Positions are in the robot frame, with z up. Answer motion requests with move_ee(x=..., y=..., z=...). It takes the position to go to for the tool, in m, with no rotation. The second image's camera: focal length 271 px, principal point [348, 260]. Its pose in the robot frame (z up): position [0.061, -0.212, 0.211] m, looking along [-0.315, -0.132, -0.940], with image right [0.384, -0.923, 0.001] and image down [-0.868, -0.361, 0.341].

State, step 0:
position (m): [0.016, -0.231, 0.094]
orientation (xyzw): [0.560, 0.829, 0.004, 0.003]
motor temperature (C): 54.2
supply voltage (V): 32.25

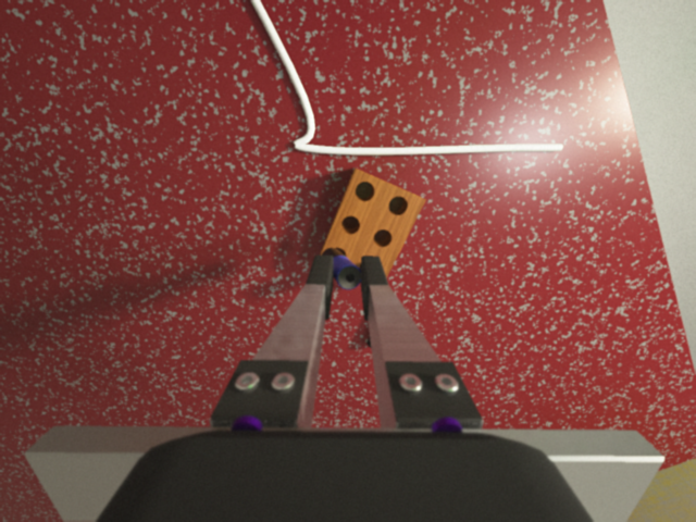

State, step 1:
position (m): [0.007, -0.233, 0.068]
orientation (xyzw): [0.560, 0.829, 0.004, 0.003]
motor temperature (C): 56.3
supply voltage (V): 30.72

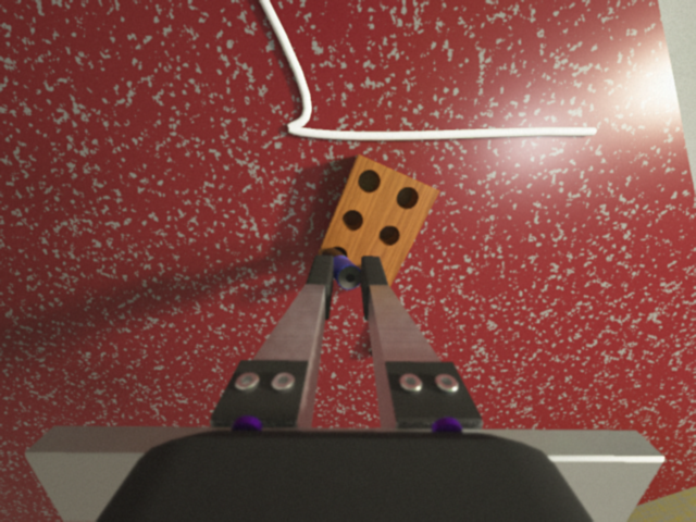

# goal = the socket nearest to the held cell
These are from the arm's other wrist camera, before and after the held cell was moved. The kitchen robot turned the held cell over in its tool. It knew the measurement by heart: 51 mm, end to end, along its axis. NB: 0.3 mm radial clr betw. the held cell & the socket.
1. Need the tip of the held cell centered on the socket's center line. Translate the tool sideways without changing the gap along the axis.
move_ee(x=0.009, y=-0.237, z=0.068)
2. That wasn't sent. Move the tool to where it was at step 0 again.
move_ee(x=0.016, y=-0.231, z=0.094)
